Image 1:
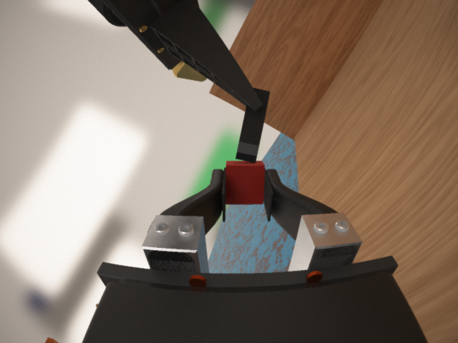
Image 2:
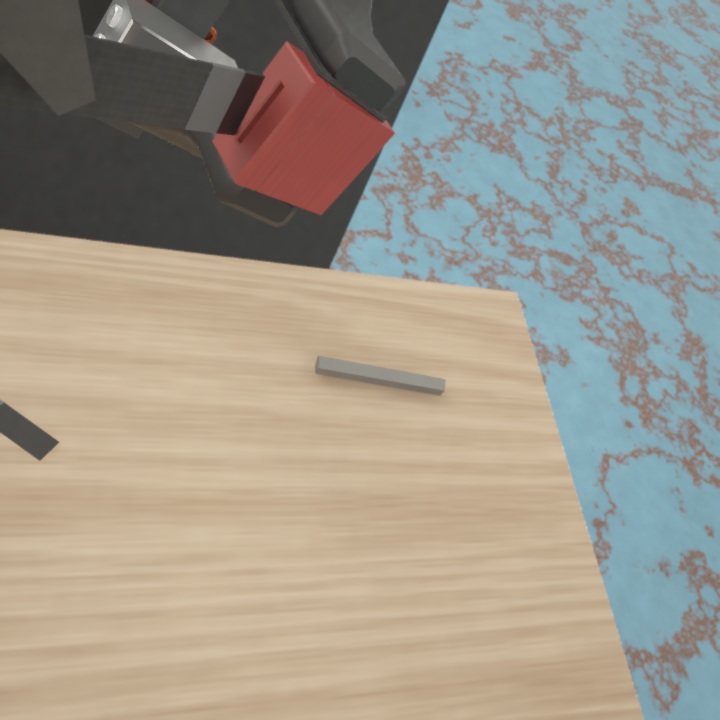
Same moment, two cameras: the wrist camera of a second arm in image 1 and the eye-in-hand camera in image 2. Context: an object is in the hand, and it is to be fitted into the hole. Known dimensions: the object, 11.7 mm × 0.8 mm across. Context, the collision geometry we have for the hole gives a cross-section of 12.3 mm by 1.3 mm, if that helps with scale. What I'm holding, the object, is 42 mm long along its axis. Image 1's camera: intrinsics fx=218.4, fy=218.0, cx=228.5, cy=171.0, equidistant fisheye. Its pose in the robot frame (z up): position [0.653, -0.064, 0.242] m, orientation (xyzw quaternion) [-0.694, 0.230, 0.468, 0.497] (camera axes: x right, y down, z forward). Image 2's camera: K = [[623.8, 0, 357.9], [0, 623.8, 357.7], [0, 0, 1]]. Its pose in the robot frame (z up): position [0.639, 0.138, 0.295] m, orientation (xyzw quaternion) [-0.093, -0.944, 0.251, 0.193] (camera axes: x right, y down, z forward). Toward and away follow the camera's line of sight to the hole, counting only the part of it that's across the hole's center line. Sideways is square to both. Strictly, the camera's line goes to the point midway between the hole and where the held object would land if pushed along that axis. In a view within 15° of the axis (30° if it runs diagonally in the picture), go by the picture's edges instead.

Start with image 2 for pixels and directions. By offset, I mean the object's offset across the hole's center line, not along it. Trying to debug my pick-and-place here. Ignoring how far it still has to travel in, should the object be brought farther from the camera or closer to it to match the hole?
Closer
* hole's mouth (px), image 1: (244, 162)
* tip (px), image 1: (245, 160)
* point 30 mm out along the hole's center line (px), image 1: (245, 110)
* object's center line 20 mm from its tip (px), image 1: (252, 126)
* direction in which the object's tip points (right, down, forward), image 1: [-0.20, 0.97, 0.15]
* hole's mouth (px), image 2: (258, 113)
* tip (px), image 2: (248, 105)
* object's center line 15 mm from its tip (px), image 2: (169, 92)
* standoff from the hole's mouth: 1 mm
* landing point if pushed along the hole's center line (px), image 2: (254, 108)
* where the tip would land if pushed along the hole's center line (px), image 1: (245, 163)
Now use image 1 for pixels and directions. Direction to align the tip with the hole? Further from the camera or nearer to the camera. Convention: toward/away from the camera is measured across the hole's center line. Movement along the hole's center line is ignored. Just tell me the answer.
further
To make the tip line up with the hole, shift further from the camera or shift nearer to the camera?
further
